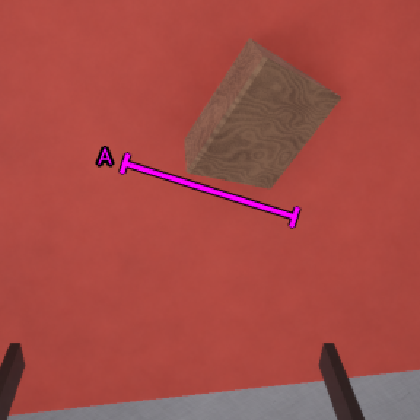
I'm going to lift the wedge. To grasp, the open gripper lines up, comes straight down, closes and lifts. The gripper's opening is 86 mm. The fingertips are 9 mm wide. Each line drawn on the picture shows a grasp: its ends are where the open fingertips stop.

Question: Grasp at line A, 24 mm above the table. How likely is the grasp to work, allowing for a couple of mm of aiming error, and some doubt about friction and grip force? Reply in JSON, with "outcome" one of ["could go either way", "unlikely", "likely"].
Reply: {"outcome": "unlikely"}
